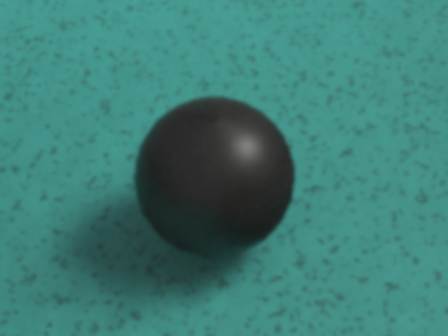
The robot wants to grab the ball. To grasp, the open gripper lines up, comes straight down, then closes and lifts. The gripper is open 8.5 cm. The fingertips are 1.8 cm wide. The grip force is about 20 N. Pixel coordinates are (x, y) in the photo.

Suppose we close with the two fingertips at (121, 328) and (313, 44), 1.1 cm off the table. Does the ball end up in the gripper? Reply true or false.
true
